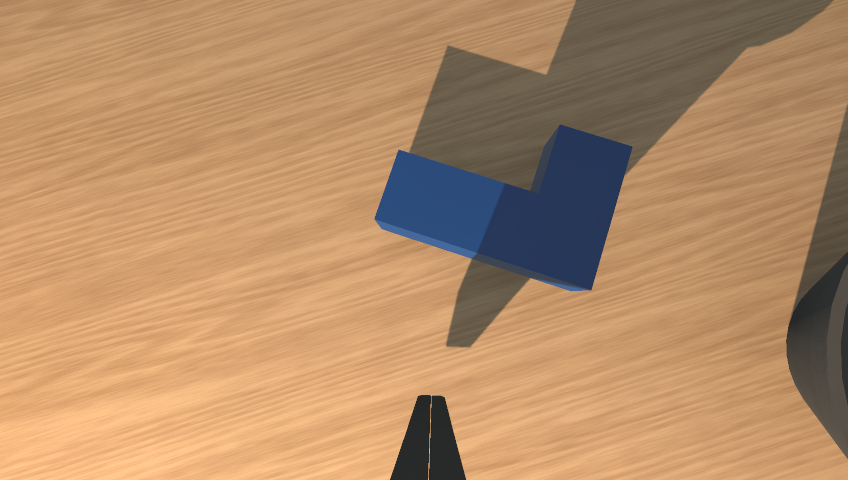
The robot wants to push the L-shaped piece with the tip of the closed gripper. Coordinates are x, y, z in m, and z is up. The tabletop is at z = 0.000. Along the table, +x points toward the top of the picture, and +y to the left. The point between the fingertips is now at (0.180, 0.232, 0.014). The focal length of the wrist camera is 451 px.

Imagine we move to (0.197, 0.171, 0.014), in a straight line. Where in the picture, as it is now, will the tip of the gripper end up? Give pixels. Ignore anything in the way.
(620, 351)

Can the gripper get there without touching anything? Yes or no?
Yes

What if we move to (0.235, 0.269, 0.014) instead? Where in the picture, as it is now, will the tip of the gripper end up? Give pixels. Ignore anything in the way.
(322, 236)
